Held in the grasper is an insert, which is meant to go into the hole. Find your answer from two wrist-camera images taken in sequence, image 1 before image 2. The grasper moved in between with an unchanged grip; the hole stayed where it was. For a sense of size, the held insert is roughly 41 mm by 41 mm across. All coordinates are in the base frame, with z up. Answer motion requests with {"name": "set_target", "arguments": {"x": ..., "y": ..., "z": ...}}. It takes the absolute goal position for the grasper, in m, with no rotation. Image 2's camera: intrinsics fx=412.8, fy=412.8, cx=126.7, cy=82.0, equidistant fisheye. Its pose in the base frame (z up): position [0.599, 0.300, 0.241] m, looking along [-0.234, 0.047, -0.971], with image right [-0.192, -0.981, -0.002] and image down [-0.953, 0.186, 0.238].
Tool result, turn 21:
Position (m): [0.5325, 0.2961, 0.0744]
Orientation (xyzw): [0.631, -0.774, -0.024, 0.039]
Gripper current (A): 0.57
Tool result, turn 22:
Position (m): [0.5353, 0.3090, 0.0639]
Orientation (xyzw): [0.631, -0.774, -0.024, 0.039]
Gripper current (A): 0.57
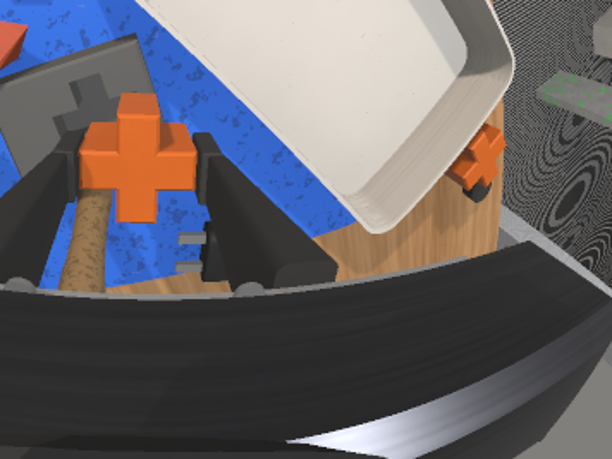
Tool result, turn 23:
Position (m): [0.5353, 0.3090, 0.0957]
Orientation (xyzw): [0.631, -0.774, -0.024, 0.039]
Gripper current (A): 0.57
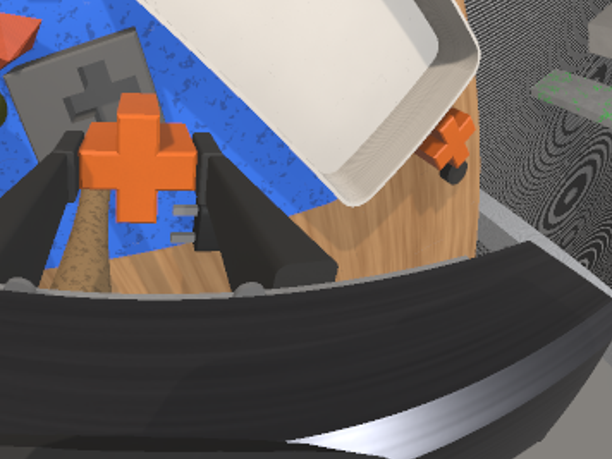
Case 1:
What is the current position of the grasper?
[0.5353, 0.3090, 0.0957]
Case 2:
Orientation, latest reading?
[0.631, -0.774, -0.024, 0.039]
